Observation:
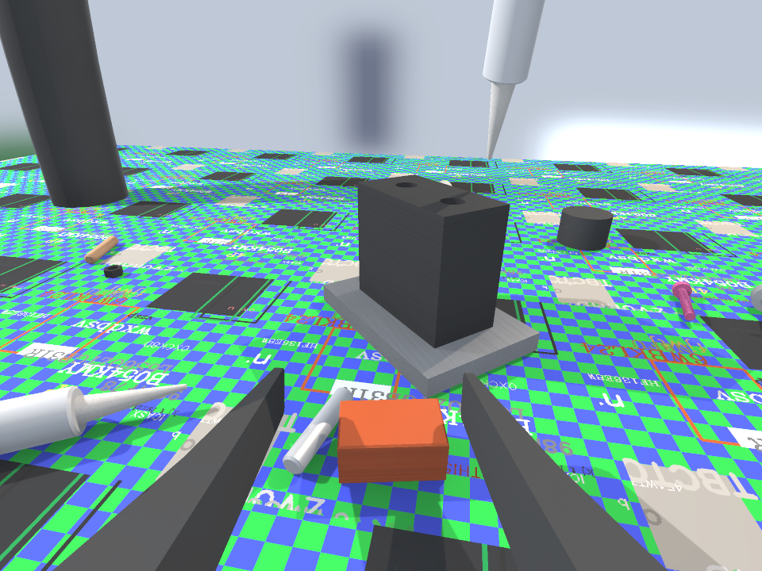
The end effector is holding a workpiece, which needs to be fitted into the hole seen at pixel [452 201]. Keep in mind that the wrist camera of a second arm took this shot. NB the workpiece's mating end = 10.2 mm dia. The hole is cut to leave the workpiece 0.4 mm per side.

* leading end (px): [489, 158]
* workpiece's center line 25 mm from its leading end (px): [499, 104]
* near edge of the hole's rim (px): [451, 204]
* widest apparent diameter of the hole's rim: 26 px
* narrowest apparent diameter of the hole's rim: 7 px
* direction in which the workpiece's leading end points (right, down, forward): [0.00, 0.71, 0.71]
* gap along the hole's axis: 13.6 mm
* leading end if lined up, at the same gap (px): [455, 168]
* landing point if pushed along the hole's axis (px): [485, 187]

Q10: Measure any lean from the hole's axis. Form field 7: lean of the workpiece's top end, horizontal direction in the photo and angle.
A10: Right, 3°

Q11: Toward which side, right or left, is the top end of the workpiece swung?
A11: right

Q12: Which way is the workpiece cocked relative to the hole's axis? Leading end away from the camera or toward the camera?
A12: away

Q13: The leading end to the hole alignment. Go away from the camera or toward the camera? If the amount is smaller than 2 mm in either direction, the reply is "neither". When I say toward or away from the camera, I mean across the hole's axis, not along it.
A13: toward
